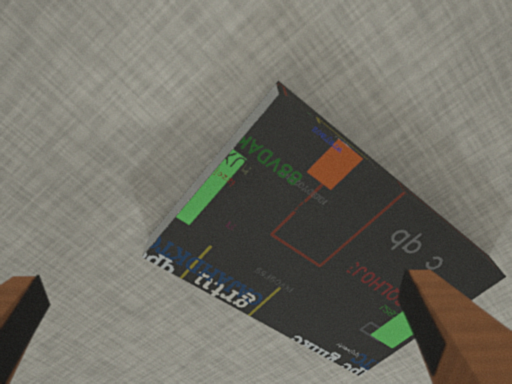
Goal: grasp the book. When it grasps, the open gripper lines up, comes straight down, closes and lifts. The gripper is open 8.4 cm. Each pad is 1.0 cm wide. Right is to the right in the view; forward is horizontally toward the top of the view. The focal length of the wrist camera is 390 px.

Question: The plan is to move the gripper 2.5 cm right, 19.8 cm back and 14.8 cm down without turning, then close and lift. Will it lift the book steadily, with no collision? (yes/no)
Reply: no

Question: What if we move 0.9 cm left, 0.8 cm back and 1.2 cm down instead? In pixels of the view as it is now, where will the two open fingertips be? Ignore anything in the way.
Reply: (41, 278) and (348, 273)

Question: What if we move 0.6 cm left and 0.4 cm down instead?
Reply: (27, 278) and (371, 273)
